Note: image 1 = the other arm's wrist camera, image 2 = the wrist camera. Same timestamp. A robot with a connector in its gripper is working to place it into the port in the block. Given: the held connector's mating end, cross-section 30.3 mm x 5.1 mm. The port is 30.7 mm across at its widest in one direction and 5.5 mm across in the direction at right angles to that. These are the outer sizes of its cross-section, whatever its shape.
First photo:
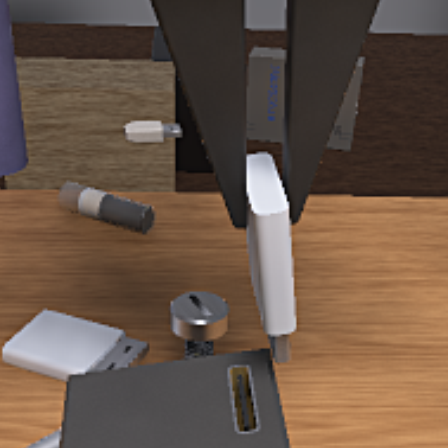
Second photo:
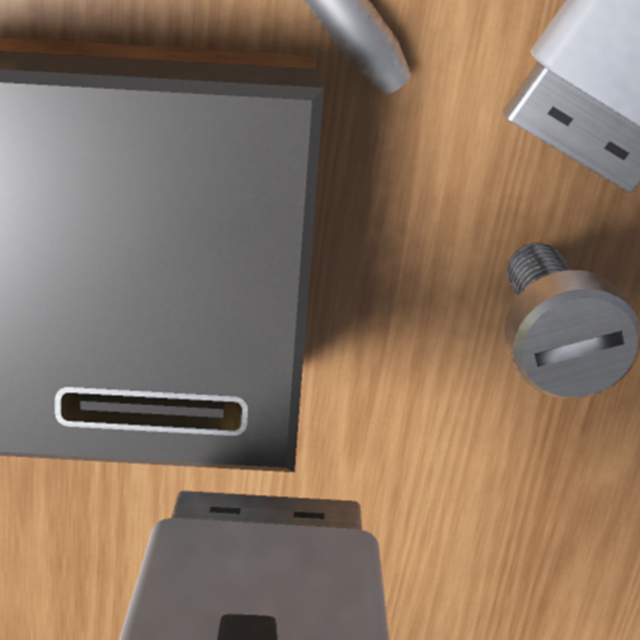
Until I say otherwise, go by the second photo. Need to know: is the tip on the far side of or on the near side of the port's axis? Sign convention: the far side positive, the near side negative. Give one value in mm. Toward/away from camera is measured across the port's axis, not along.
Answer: 11.4
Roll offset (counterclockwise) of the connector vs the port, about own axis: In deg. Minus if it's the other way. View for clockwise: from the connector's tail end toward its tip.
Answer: 1.4
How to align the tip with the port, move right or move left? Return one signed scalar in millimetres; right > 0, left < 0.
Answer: -21.3
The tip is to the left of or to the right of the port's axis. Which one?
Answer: Right
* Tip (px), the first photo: [275, 332]
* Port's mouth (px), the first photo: [243, 397]
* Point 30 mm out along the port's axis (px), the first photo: [232, 312]
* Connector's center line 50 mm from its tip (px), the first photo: [262, 182]
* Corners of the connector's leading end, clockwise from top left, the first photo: [260, 306], [275, 303], [291, 361], [274, 364]
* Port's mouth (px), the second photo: [151, 411]
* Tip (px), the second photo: [268, 508]
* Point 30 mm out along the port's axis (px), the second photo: [126, 506]
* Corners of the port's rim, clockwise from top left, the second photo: [60, 391], [242, 401], [241, 431], [60, 421]
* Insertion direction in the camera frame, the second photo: [0.02, -0.29, 0.96]
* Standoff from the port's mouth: 7.4 mm
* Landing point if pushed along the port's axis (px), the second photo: [268, 485]
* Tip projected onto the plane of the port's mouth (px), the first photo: [276, 351]
